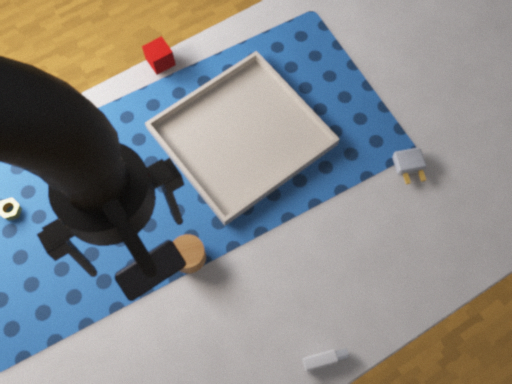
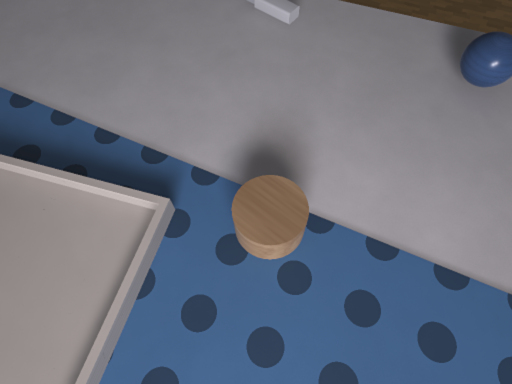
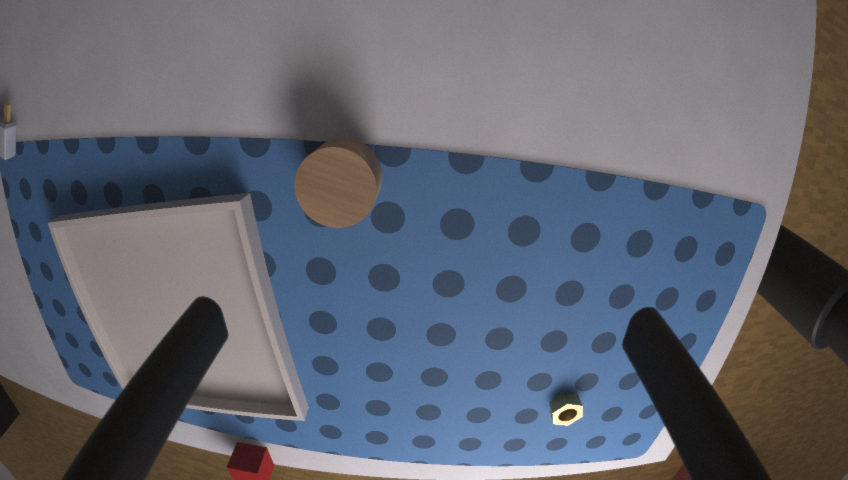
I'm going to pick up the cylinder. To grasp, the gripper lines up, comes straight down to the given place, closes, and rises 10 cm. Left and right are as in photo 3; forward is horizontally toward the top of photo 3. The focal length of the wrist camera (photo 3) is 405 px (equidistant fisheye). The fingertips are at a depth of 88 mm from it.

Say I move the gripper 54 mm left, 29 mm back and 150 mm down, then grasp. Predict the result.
It slips out as the fingers close.

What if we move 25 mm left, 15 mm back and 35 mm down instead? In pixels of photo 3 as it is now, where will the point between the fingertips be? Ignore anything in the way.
(347, 300)

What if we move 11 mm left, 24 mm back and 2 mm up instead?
(382, 410)
